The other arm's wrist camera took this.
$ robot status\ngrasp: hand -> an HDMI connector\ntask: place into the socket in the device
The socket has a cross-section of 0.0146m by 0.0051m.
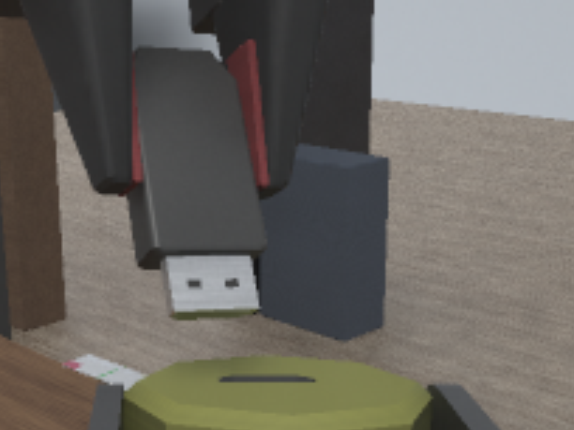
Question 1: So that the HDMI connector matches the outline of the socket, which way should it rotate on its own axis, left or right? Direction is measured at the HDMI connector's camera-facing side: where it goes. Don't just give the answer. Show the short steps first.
Across its leading end, its midline runs from [169, 316] to [253, 313]
Matched to the socket, that would run from [166, 322] to [257, 308]
So it's rolled about 22° right
Answer: left

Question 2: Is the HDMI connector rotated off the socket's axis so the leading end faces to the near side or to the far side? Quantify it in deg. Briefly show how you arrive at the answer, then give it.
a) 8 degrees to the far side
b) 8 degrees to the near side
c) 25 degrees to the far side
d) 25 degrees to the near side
If it were straight, the HDMI connector would be seen about 81° from end-on
It's seen about 106° from end-on
Its tail end leans 106 - 81 = 25° to the far side, so its leading end points to the near side
Answer: d

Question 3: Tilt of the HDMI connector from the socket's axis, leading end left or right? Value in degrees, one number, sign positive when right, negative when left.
10
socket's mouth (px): [266, 379]
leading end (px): [212, 315]
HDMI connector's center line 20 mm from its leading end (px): [192, 194]
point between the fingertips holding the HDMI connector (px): [193, 191]
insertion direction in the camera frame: [0.00, 0.99, 0.13]
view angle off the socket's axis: 78 degrees
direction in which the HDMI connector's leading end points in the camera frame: [0.14, 0.94, -0.30]
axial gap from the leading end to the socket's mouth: 9.8 mm
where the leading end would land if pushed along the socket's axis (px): [211, 378]
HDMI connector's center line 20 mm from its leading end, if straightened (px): [213, 182]
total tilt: 26 degrees
